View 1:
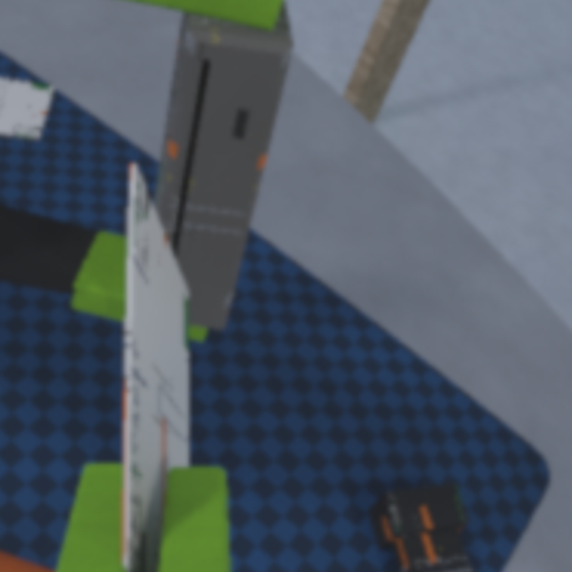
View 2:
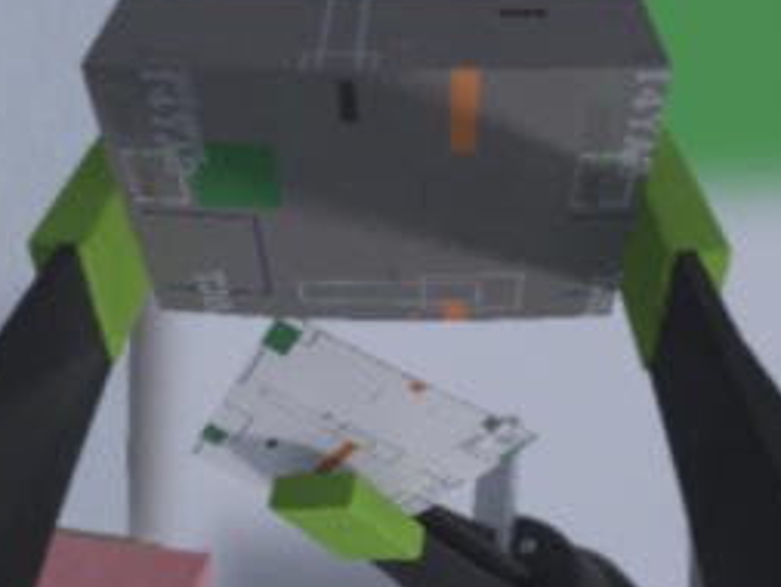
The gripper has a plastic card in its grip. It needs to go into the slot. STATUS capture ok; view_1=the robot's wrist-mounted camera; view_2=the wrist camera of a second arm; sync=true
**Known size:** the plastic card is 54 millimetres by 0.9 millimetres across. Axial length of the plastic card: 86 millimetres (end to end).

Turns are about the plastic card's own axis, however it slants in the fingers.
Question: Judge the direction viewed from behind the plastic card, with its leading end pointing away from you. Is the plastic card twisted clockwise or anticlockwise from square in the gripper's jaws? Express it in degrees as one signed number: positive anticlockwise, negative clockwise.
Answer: 8
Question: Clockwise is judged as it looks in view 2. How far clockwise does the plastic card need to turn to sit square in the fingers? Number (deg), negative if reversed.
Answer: -8
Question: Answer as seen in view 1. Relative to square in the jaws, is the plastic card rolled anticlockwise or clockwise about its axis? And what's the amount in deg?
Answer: anticlockwise, 8°
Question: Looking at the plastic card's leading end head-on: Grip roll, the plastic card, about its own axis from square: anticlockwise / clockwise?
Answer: clockwise
